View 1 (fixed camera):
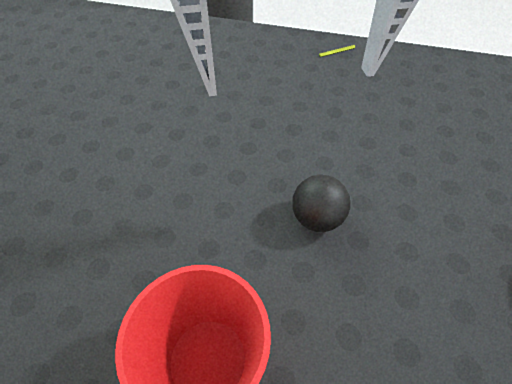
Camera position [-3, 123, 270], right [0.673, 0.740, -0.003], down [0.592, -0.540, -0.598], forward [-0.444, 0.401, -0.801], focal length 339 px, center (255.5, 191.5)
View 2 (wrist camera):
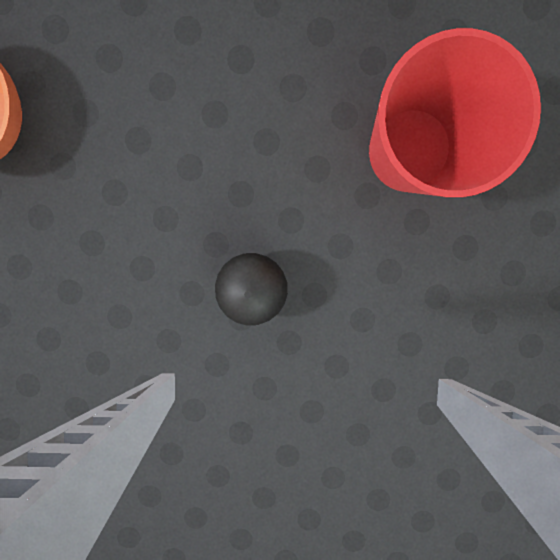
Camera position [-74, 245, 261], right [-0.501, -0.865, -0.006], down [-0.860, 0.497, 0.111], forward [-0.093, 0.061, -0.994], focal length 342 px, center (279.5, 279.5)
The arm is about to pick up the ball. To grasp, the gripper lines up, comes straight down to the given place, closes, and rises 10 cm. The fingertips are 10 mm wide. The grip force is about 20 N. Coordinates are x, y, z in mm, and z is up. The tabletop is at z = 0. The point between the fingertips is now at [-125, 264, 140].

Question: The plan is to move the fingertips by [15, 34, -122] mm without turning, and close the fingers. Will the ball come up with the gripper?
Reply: No.
